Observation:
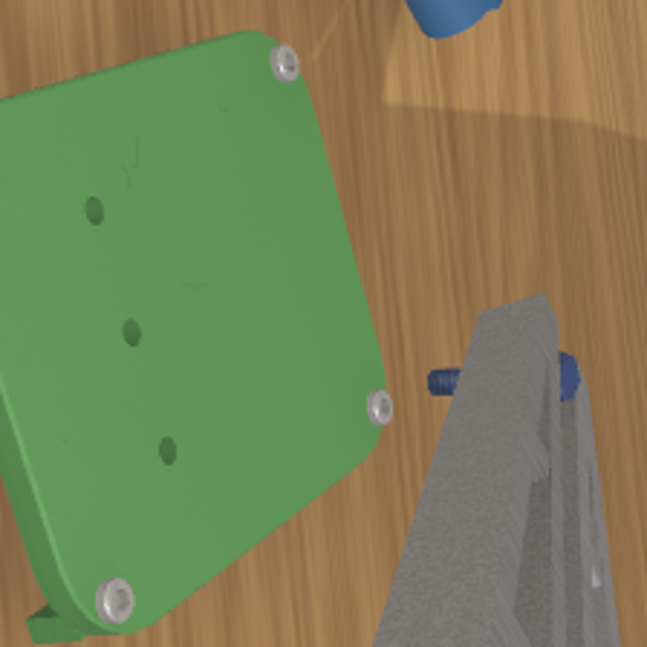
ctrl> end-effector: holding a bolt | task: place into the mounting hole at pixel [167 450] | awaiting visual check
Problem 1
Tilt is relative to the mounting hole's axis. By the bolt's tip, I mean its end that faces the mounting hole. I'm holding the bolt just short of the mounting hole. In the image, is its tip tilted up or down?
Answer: Up

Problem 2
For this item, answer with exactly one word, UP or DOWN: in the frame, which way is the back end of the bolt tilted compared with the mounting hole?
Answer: DOWN

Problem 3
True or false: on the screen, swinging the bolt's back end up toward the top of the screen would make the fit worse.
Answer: False

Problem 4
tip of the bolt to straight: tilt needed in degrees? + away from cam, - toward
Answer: -6°

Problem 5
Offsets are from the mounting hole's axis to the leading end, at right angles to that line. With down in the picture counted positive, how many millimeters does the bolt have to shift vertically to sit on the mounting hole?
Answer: 3.7 mm

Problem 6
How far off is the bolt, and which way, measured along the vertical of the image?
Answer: 3.7 mm toward the top

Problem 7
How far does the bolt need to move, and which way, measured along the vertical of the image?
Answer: 3.7 mm toward the bottom

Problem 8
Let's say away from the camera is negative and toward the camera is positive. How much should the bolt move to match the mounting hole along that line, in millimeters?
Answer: +5.0 mm
